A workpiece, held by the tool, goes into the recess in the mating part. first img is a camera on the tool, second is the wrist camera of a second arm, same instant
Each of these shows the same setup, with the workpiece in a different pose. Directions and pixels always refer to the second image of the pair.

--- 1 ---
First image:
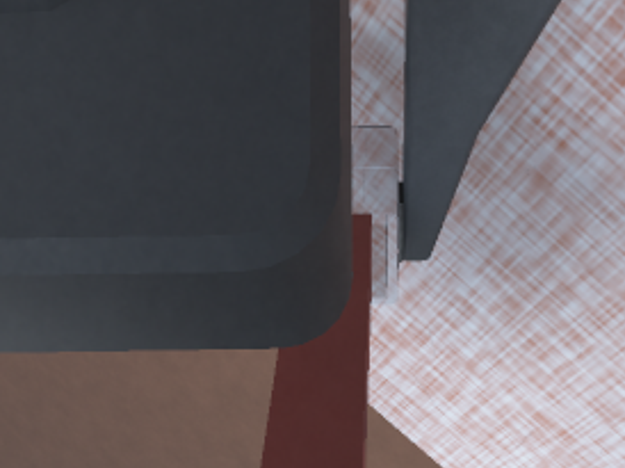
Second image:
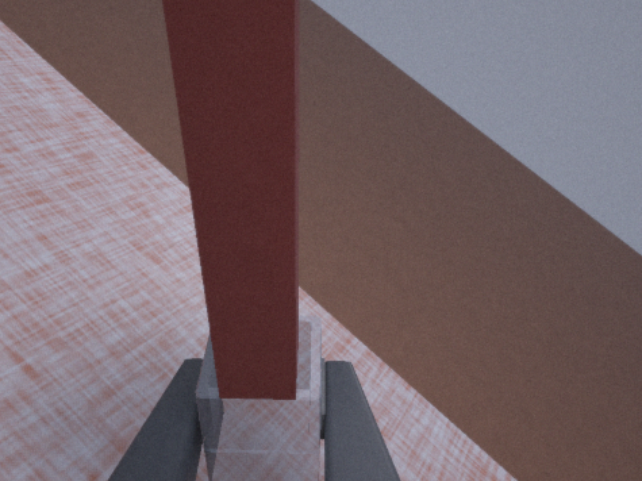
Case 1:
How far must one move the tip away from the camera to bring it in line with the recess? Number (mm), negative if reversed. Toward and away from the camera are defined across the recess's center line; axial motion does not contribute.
7.2

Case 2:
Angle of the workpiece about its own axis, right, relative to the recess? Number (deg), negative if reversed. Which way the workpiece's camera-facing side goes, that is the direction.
0

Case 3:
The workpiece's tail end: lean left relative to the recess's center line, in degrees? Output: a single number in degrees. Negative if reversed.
0

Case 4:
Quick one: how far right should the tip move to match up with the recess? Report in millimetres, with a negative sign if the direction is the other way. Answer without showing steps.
0.6

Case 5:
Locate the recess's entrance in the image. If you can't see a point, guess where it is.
(263, 352)

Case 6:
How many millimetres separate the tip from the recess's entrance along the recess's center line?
2.8 mm

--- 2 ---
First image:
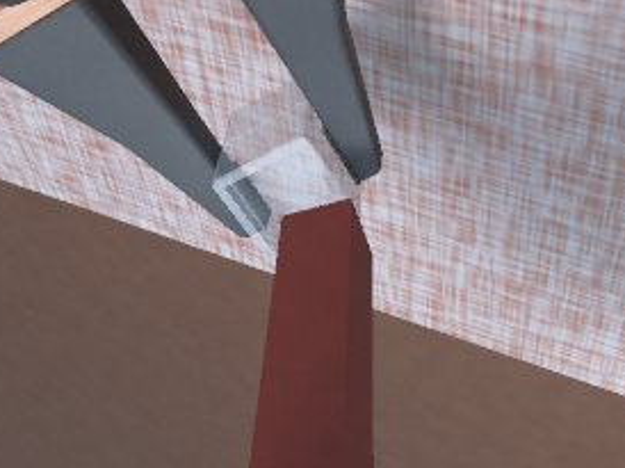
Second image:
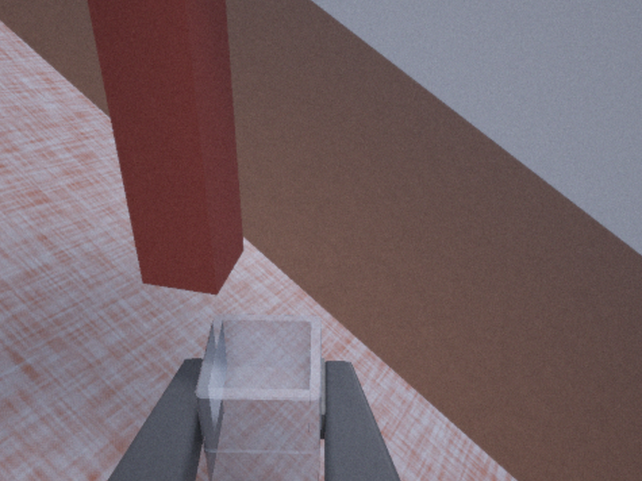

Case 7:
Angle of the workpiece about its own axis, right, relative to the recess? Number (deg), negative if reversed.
-12

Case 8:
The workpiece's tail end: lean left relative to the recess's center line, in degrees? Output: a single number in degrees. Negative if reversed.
0

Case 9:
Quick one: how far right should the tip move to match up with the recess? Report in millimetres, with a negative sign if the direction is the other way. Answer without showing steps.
11.6

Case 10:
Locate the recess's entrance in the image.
(263, 352)

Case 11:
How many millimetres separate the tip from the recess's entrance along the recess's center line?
21.9 mm

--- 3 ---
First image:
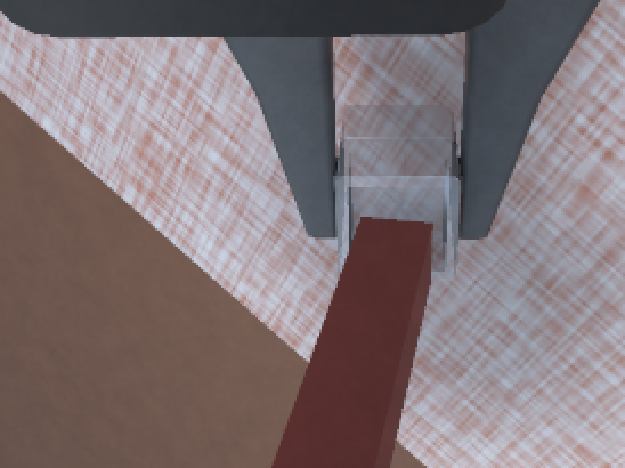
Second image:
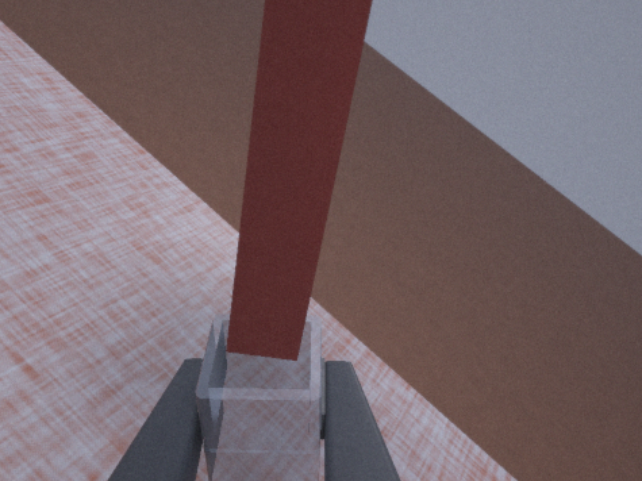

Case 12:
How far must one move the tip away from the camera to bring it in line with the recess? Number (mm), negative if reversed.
-2.2

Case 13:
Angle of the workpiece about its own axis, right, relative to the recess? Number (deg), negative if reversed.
0

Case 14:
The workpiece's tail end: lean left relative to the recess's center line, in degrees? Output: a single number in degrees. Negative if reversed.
-9

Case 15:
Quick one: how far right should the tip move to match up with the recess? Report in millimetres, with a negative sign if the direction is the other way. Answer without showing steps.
-0.5

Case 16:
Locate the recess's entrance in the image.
(263, 352)

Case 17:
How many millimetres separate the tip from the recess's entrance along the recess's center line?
3.5 mm

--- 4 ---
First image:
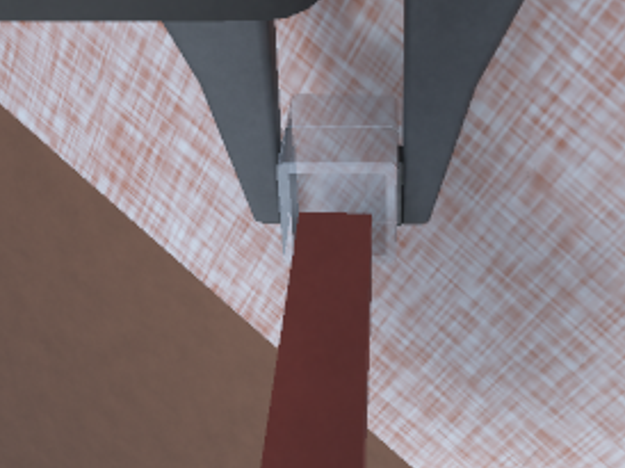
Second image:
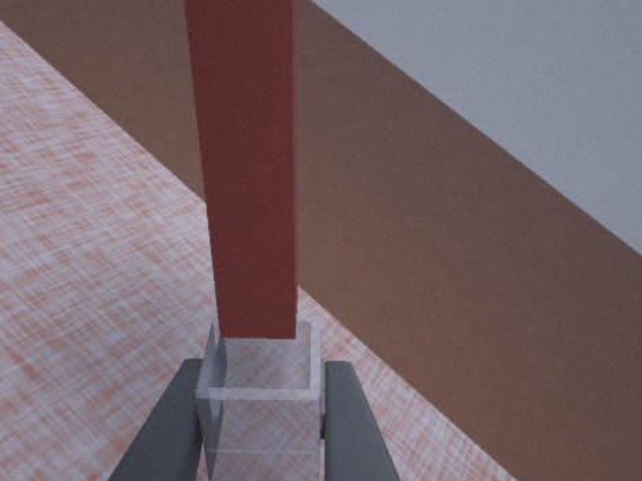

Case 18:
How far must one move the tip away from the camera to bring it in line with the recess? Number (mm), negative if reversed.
0.0

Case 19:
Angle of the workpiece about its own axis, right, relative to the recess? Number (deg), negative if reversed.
0

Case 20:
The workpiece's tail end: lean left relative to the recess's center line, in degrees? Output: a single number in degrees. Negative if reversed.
0

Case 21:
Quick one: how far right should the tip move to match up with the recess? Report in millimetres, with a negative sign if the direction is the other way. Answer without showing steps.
0.0

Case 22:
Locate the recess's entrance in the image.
(263, 352)

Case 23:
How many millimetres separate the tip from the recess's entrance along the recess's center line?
10.4 mm
